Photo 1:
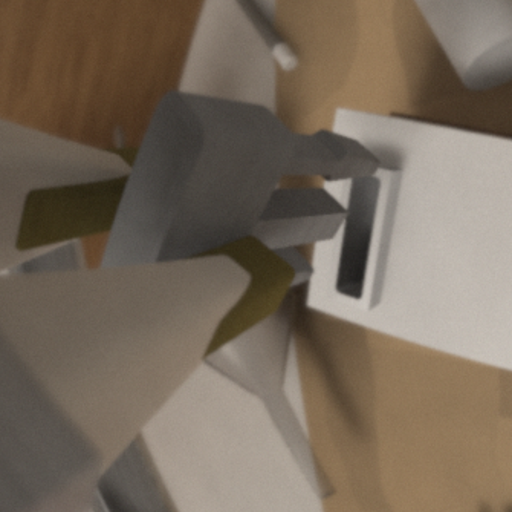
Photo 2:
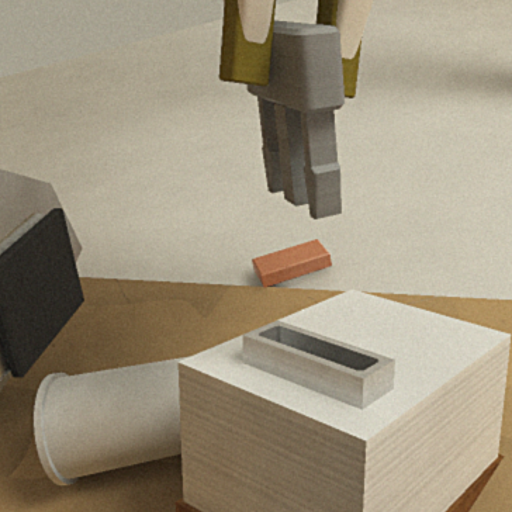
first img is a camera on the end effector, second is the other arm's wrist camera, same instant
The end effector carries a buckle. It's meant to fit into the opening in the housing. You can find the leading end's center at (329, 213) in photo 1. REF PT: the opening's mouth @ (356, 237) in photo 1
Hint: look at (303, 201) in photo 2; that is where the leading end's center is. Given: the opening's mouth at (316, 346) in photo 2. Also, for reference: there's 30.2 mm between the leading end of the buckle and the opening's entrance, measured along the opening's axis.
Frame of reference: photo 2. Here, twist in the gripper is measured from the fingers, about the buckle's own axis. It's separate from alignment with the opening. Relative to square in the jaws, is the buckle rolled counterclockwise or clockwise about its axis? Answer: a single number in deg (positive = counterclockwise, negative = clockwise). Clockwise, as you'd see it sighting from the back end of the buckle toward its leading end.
-2
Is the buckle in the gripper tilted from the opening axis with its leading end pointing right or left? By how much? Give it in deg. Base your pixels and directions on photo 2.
6° right
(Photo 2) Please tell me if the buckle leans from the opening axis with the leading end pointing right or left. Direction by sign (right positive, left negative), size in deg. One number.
6
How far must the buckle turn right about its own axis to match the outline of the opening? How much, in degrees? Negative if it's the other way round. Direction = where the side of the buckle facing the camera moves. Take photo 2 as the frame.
24
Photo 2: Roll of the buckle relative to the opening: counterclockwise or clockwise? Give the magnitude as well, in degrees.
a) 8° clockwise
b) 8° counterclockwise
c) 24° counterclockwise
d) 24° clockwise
d
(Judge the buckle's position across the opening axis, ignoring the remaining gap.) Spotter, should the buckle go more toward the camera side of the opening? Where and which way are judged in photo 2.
Yes
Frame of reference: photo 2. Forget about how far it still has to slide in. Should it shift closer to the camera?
Yes
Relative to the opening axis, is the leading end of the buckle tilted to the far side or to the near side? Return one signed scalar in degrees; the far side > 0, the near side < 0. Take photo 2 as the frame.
5
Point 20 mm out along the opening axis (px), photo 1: (312, 253)
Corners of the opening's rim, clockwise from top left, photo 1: (353, 171), (381, 178), (361, 300), (334, 291)
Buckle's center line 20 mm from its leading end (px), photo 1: (244, 221)
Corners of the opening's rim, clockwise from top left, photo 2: (255, 334), (278, 325), (381, 360), (361, 372)
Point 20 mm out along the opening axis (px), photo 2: (318, 261)
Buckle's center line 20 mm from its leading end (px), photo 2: (294, 114)
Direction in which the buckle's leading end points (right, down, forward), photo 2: [0.04, 0.92, 0.38]
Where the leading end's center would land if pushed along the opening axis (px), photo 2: (301, 323)
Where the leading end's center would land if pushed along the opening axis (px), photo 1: (396, 197)
